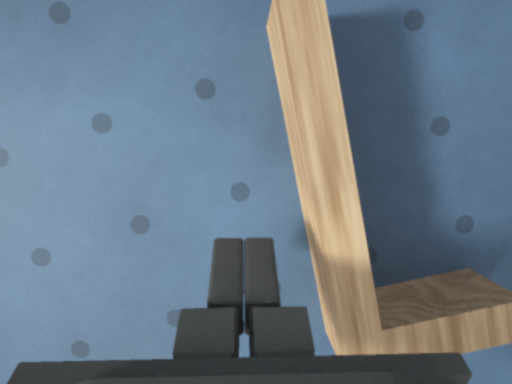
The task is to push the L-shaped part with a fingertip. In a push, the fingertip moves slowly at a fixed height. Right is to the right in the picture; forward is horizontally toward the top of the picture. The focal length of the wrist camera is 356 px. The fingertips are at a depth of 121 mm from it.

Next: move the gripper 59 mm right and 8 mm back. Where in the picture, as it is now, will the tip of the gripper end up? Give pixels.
[413, 272]

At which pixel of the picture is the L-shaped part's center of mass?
[356, 226]

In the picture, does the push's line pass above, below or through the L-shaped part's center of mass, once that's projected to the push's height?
Below it

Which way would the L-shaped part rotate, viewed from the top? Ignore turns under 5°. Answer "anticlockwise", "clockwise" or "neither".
anticlockwise
